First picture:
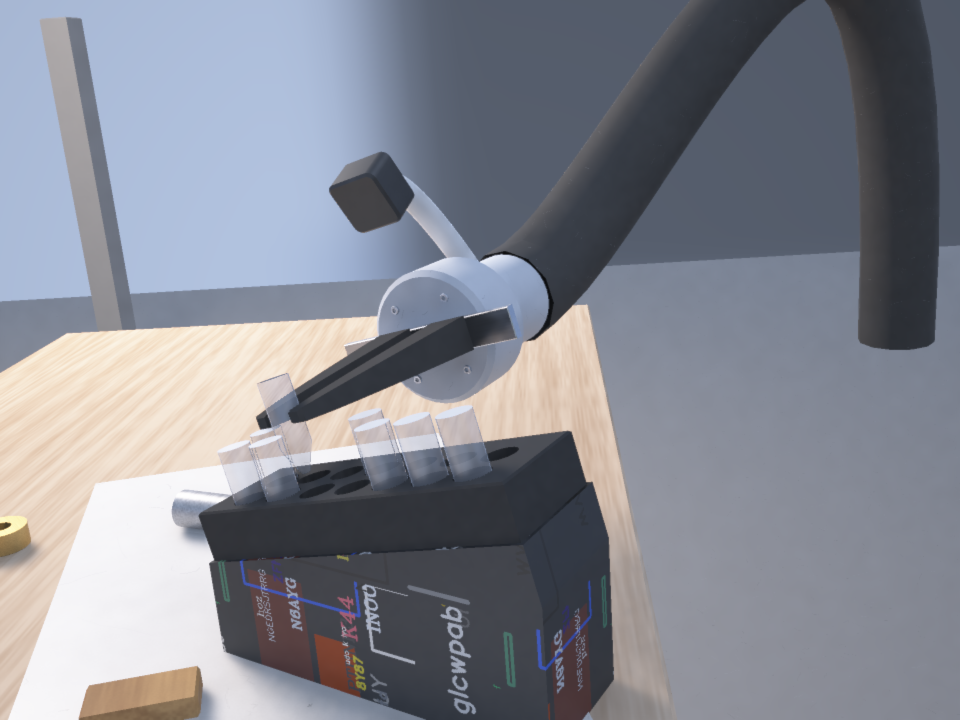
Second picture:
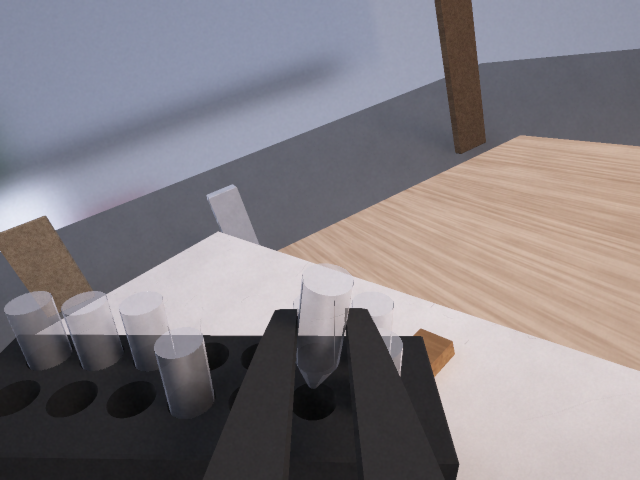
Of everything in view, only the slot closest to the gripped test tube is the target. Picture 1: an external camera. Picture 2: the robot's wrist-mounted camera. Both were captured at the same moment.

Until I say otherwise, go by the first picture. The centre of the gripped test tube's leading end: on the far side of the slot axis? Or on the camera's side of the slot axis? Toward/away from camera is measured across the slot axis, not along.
camera's side

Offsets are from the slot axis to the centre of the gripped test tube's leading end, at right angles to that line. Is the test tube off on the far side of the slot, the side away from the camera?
No

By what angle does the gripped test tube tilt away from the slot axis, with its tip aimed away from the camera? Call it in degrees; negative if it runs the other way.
-8.6

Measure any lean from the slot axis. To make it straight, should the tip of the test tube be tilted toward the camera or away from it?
The tip should be tilted 8.6° away from the camera.

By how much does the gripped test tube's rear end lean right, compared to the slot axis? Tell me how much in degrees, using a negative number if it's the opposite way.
-1.2
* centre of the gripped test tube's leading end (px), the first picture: [306, 472]
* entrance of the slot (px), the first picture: [313, 476]
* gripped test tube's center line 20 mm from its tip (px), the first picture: [291, 430]
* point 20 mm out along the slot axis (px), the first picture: [300, 435]
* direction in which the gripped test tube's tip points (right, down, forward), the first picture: [0.34, 0.94, 0.00]
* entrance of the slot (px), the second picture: [313, 400]
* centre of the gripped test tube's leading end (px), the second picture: [313, 384]
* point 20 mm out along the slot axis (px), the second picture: [311, 354]
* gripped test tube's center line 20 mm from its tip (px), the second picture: [319, 341]
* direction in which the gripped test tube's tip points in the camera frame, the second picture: [-0.10, 0.84, 0.53]
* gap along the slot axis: 3.5 mm
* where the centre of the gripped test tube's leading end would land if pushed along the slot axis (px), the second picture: [313, 391]
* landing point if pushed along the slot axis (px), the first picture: [308, 480]

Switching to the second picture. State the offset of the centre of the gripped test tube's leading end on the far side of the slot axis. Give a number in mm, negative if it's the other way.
+3.8
